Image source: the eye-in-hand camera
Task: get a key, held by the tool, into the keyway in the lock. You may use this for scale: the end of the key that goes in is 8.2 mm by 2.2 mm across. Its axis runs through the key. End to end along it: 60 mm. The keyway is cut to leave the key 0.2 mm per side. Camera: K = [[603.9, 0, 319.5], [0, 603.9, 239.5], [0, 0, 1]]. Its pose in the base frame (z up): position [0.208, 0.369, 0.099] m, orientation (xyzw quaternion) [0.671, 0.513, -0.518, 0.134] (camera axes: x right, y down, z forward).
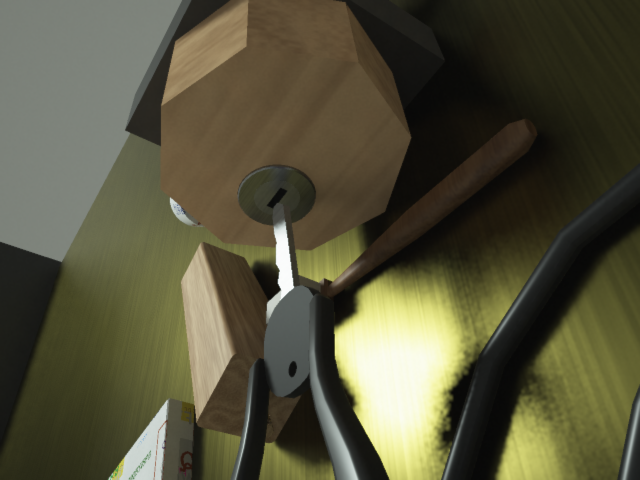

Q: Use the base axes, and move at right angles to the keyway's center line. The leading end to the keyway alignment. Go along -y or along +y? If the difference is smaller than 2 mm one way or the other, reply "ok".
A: ok
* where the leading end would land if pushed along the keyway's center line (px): (278, 197)
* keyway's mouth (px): (277, 198)
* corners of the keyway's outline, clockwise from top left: (280, 187), (287, 190), (273, 208), (266, 205)

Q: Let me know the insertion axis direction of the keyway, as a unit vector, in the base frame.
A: [-0.97, -0.23, 0.00]
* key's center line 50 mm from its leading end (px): (296, 354)
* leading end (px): (278, 206)
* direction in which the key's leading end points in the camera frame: [-0.13, -0.79, 0.61]
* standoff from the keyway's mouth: 4.2 mm

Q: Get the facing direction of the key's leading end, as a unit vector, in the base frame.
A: [-0.98, -0.16, 0.13]

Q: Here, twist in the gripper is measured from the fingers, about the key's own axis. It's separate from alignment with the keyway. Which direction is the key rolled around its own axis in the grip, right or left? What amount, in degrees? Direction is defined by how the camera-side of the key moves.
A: 0 degrees
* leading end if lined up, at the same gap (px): (277, 207)

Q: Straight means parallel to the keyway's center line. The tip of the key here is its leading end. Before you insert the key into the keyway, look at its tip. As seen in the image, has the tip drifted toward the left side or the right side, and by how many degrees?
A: The left side, 4 degrees

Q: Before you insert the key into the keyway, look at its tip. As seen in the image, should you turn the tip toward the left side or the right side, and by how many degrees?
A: The right side, 4 degrees

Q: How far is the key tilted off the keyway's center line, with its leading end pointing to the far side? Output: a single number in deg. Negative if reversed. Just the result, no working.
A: -7

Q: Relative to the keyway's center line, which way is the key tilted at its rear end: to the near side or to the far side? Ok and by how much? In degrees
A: far side, 7 degrees
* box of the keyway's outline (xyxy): [266, 187, 287, 208]
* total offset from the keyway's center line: 0.6 mm
